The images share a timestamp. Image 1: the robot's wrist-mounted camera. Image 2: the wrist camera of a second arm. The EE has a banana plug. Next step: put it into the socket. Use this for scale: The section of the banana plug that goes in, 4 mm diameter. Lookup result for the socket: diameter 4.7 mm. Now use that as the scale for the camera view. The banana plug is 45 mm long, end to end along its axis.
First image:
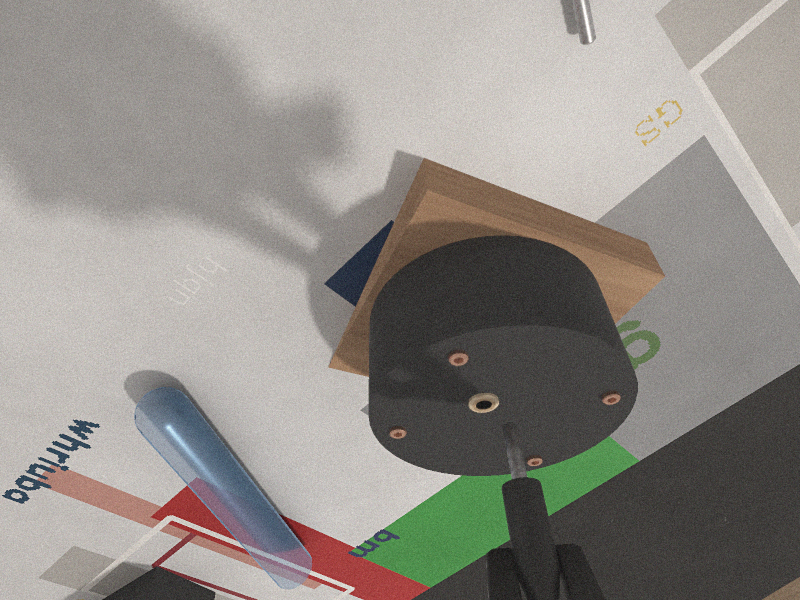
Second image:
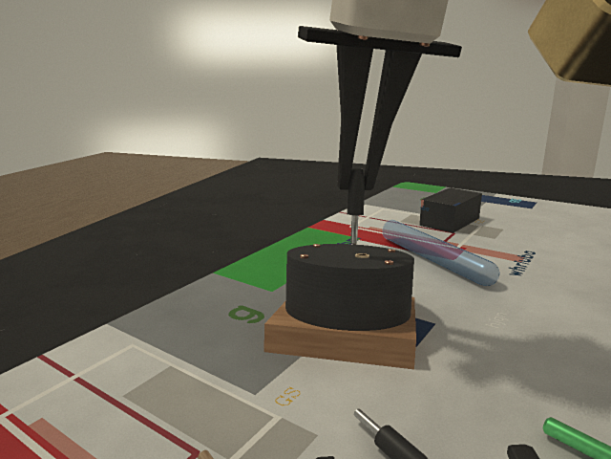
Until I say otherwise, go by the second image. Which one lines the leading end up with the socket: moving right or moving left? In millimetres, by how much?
Right, 5.5 mm
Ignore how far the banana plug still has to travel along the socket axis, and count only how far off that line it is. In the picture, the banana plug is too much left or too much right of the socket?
Too much left
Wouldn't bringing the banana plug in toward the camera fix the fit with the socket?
No
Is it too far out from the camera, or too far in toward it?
Too far in toward the camera, 2.5 mm.
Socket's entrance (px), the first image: [483, 405]
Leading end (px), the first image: [509, 424]
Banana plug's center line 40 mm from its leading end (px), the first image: [539, 579]
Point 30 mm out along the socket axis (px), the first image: [500, 507]
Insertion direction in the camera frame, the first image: [-0.03, -0.70, 0.71]
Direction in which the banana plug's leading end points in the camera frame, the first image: [-0.03, -0.71, 0.70]
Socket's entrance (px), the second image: [362, 254]
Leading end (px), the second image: [353, 243]
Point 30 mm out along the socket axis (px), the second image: [364, 206]
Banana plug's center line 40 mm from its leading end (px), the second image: [356, 177]
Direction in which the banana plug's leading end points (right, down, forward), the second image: [-0.03, 0.99, 0.13]
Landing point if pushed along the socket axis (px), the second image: [353, 255]
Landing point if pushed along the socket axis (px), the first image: [504, 403]
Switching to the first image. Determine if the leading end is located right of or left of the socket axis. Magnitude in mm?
Right, 6.0 mm
